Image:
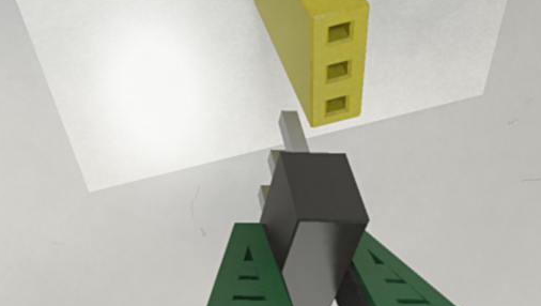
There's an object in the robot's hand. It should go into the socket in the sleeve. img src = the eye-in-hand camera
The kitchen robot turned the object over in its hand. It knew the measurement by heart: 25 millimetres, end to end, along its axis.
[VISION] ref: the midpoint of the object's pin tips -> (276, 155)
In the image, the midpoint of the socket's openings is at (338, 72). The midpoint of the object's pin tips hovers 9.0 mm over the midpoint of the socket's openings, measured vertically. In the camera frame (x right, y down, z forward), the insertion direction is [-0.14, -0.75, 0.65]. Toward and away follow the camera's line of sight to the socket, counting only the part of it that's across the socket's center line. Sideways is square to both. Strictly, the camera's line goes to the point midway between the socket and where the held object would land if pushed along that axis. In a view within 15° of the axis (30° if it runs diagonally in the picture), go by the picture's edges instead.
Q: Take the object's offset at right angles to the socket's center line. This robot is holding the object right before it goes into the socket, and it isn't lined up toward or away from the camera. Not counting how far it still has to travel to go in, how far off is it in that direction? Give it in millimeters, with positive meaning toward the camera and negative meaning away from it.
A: -1.9 mm
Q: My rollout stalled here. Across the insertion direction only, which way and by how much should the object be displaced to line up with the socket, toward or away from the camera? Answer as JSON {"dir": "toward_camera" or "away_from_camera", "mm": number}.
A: {"dir": "toward_camera", "mm": 1.9}
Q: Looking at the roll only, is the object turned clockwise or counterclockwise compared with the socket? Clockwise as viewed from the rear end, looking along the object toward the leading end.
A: Clockwise
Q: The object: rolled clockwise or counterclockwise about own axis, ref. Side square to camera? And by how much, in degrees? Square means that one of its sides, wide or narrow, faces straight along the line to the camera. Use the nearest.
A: Clockwise, 22.2°
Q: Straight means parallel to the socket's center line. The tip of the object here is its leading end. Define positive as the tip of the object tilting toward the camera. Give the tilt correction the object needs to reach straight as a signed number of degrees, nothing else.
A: 7.7
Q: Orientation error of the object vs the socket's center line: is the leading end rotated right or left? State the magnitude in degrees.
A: Right, 4.3°
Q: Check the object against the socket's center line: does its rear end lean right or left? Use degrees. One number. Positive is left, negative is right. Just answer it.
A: 4.3
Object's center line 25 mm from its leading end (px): (309, 282)
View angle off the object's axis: 44.9°
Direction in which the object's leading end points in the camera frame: [-0.01, -0.70, 0.72]
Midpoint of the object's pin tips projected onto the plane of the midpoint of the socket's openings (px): (260, 115)
